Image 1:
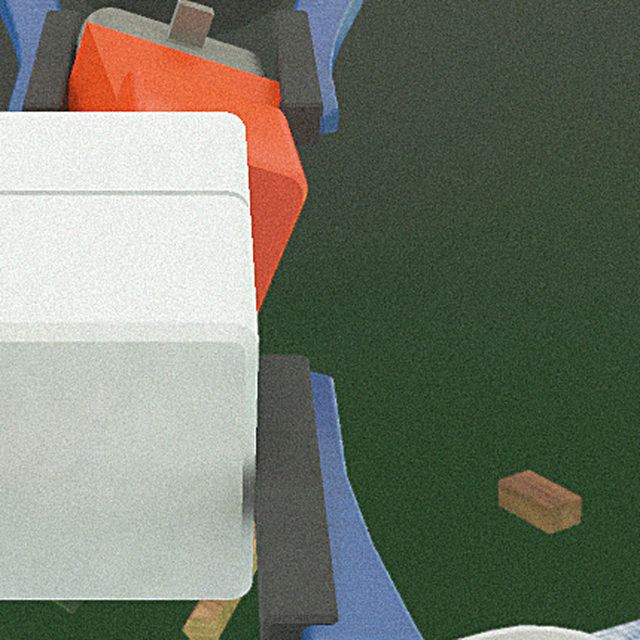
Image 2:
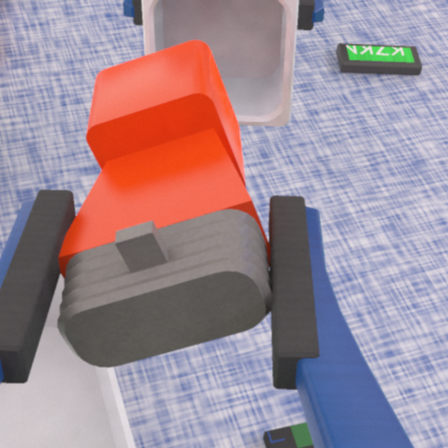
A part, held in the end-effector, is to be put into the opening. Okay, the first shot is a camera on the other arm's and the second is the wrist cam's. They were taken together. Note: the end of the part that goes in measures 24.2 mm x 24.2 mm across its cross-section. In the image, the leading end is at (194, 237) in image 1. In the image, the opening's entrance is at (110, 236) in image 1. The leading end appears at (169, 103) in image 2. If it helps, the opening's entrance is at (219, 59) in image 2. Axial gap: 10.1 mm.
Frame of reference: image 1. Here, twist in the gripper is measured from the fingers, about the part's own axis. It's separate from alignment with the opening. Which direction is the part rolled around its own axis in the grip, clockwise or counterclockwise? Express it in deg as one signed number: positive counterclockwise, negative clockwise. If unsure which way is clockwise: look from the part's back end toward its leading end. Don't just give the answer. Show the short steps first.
Across its leading end, its midline runs from (108, 212) to (277, 260)
Square in the fingers, that would run from (104, 239) to (283, 234)
So it's rolled about 19° counterclockwise
Final answer: 19

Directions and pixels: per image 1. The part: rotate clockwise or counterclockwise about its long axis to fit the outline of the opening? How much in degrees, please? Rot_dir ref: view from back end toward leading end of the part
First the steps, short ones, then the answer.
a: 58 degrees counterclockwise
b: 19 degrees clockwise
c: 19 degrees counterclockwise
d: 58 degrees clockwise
Across its leading end, its midline runs from (108, 212) to (277, 260)
Matched to the opening, that would run from (104, 239) to (283, 234)
So it's rolled about 19° counterclockwise
Final answer: b

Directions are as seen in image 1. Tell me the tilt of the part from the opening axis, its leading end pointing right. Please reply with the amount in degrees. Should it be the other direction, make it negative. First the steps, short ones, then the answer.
Leading end at (194, 237)
50 mm back along its center line: (174, 95)
If it were straight, that would be at (196, 89)
The difference has a component of 21.5 px left
At about 6.3 px/mm, that's 21.5 / 6.3 = 3.4 mm
Its back end leans asin(3.4 / 50) = 4° that way, so its leading end points right
Final answer: 4

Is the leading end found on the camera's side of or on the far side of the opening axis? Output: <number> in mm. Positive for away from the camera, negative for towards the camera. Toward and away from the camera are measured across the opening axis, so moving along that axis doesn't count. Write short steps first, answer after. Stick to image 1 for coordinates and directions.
Image 1: leading end at (194, 237), opening at (110, 236)
Image 2: leading end at (169, 103), opening at (219, 59)
Let g be the gap along the axis, d the offset away from image 1's camera, and s the offset to the right in image 1
s ≈ 10.4 mm
In image 1 it looks 1.4 mm out along the axis: 0.47 g - 0.88 d + 0.06 s = 1.4
In image 2 it looks 9.6 mm out along the axis: 0.43 g + 0.9 d + 0.13 s = 9.6
Solving: g = 9.9 mm, d = 4.4 mm
Final answer: 4.4

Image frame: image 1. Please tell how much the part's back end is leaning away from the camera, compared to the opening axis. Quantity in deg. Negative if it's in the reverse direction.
1
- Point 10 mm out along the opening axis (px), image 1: (114, 199)
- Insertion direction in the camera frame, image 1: [0.00, 0.57, -0.82]
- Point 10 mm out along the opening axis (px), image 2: (218, 81)
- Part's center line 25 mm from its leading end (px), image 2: (168, 170)
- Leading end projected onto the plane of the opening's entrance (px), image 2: (173, 81)
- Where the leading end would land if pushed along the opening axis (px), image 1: (193, 275)

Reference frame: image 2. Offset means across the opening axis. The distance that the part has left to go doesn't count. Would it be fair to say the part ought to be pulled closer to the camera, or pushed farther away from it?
pulled

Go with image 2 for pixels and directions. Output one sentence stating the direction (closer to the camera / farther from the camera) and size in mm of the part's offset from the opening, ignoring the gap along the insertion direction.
The part is 6.5 mm farther from the camera.

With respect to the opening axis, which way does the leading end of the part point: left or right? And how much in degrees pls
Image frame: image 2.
4 degrees left
